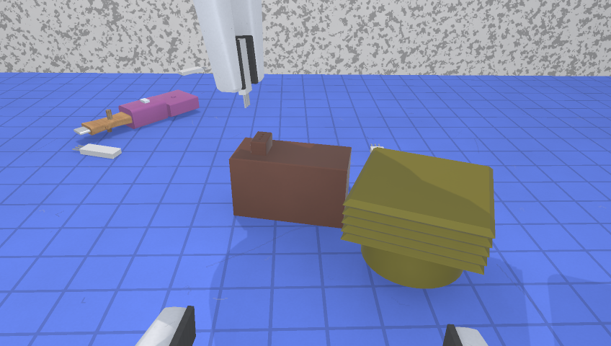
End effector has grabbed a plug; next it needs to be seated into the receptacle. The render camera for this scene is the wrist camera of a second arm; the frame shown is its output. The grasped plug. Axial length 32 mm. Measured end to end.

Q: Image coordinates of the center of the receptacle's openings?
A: (261, 136)
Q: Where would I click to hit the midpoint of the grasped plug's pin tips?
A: (247, 106)
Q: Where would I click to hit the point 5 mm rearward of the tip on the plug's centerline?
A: (246, 96)
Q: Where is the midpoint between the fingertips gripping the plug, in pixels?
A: (242, 85)
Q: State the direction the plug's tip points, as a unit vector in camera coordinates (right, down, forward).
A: [0.07, 0.90, 0.43]
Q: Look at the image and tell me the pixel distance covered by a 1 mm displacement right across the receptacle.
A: 2.1
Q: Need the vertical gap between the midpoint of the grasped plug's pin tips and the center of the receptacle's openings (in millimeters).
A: 11.5
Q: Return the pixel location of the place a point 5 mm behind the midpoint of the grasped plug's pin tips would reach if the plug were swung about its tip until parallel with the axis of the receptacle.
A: (246, 96)
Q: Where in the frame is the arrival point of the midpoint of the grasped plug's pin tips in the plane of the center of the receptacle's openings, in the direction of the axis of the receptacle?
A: (248, 127)
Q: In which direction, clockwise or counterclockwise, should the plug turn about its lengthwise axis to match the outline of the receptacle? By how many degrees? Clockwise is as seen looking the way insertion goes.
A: Unclear from this view: somewhere between 9° clockwise and 30° counterclockwise. I'd look again from closer, or from another side.
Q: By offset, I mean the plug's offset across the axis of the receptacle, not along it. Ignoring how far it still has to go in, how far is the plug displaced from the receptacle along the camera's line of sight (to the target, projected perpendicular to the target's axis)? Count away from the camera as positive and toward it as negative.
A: +11.3 mm
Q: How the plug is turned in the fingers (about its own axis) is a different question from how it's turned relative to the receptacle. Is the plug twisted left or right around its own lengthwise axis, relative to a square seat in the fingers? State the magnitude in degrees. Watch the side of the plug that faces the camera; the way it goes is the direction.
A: Hard to tell from this view: probably between 6° right and 45° right. I'd look again from closer, or from another side.
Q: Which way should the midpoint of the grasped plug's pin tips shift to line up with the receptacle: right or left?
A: Right
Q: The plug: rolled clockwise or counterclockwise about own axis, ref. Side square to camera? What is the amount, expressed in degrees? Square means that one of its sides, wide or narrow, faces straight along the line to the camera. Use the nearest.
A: Unclear from this view: probably between 42° clockwise and 3° clockwise. A closer look or another angle would help.
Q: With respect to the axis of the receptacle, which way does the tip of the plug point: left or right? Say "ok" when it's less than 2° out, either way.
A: Right
